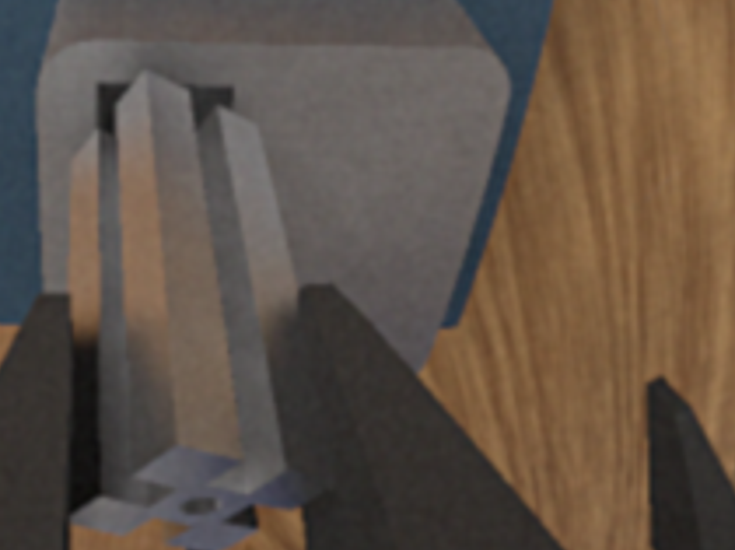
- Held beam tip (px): (163, 144)
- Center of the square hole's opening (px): (163, 141)
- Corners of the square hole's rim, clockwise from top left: (97, 81), (235, 85), (224, 194), (96, 190)
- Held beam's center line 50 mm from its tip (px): (193, 437)
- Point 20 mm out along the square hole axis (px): (162, 223)
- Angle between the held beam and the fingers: 0°
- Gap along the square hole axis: 4 mm
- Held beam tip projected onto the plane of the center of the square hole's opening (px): (163, 131)
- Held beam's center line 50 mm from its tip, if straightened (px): (160, 412)
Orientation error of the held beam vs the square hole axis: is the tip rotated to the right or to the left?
Left
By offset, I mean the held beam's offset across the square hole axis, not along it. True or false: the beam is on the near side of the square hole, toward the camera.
True
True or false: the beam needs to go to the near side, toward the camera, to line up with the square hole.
False
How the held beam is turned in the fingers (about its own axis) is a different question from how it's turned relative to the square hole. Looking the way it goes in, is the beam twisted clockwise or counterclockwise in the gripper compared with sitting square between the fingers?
It's twisted clockwise in the gripper.
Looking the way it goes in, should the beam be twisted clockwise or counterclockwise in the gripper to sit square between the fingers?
It should be twisted counterclockwise in the gripper.
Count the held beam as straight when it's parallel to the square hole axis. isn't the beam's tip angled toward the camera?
yes
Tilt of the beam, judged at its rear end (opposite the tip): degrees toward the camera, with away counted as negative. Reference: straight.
-6°
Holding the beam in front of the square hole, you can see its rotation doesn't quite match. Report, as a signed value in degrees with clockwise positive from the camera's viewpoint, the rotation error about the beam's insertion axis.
+32 degrees
